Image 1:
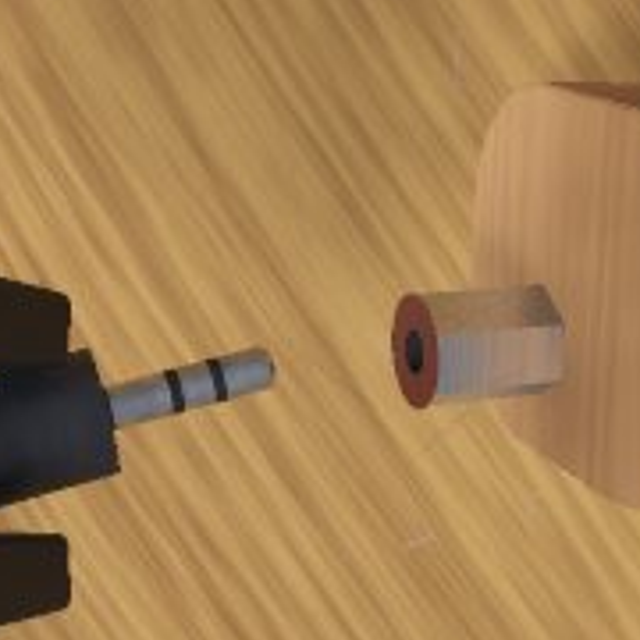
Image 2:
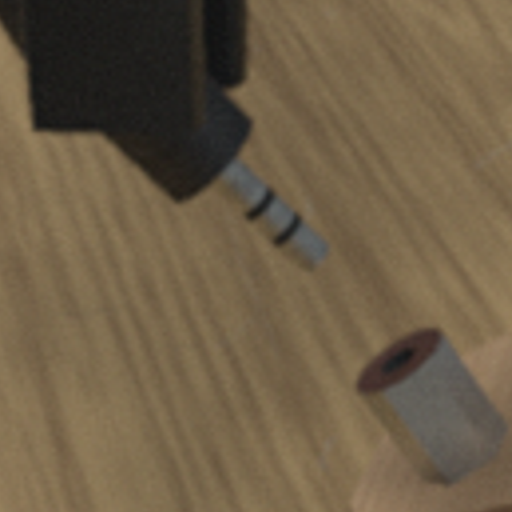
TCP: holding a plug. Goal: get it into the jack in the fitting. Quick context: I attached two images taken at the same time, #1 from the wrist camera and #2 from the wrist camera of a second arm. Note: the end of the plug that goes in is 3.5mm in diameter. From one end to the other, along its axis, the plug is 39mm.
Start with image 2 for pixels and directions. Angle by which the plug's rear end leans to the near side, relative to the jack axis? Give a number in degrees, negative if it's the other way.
5.9
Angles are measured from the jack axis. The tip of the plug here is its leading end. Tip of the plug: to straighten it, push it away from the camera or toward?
Toward
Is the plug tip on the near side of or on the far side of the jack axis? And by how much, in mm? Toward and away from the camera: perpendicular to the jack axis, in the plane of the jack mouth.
0.2 mm to the far side
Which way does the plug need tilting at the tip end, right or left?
Left
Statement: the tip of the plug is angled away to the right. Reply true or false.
true
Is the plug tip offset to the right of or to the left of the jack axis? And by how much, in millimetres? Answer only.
0.5 mm left
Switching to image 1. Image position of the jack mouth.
[414, 351]
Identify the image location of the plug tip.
[271, 365]
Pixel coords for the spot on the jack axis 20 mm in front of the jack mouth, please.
[181, 375]
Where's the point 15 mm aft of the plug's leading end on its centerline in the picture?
[90, 414]
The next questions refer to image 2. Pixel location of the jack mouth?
[398, 361]
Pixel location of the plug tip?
[318, 261]
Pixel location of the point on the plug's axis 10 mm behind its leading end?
[243, 189]
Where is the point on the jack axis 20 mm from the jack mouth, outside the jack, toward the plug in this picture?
[275, 192]
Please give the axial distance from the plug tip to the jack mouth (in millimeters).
12.4
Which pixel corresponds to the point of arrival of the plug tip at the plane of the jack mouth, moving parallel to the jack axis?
[393, 363]
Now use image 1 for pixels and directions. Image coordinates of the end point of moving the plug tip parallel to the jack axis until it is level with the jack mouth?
[412, 351]
